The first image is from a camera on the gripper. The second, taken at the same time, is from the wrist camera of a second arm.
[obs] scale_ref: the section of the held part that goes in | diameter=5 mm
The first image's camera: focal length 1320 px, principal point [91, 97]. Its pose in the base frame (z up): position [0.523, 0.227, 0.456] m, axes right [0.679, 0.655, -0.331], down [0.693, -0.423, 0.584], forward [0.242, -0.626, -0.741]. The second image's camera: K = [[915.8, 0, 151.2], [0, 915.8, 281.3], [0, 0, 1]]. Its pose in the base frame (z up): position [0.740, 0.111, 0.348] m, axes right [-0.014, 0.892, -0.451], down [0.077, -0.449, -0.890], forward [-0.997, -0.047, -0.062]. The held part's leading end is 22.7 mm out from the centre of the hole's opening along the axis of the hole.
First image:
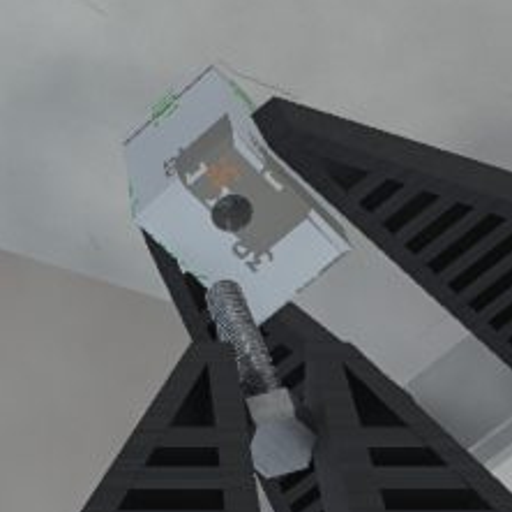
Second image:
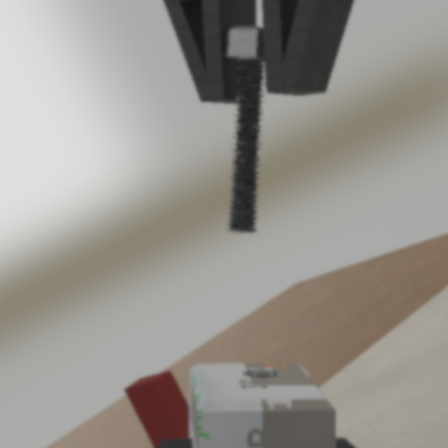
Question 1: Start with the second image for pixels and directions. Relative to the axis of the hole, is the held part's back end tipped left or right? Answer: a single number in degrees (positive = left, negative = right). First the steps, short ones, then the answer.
Tip at [241, 231]
30 mm back along its center line: [253, 39]
If it were straight, that would be at [242, 40]
The difference has a component of 11.4 px right
At about 6.47 px/mm, that's 11.4 / 6.47 = 1.8 mm
Its back end leans asin(1.8 / 30) = 3° that way, so its tip points left
Answer: -3
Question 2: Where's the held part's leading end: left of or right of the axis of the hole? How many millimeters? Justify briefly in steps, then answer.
Tip at [241, 231], hole at [261, 373]
Gap along the axis ≈ 22.7 mm
Pushed straight in, it lands at [241, 370]
Its miss has a component of 19.8 px left
Scale that way ≈ 6.2 px/mm
Offset = 19.8 / 6.2 = 3.2 mm
Answer: Left, 3.2 mm
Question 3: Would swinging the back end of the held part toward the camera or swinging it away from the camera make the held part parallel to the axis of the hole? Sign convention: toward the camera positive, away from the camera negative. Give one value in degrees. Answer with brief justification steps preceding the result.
If it were straight, the held part would be seen about 86° from end-on
It's seen about 83° from end-on
Its back end leans 86 - 83 = 3° toward the camera, so its tip points away from the camera
Answer: -3
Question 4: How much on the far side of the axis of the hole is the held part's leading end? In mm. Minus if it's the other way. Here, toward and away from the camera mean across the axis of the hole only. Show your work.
The second image: tip at [241, 231], hole at [261, 373]
The first image: tip at [223, 295], hole at [232, 213]
Let g be the gap along the axis, d the offset away from the second image's camera, and s the offset to the right in the second image
s ≈ -3.2 mm
In the second image it looks 22.6 mm out along the axis: 0.97 g + 0.23 d = 22.6
In the first image it looks 9.7 mm out along the axis: 0.47 g - 0.82 d - 0.32 s = 9.7
Solving: g = 22.7 mm, d = 2.4 mm
Answer: 2.4
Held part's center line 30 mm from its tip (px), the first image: [278, 438]
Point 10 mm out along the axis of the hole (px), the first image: [241, 246]
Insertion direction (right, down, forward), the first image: [-0.03, -0.37, 0.93]
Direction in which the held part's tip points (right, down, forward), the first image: [-0.10, -0.37, 0.92]
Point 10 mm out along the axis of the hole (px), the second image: [261, 312]
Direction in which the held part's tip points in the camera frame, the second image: [-0.04, 0.98, 0.18]
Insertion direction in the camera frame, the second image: [0.01, 0.99, 0.13]
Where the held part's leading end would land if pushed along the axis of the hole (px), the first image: [204, 214]
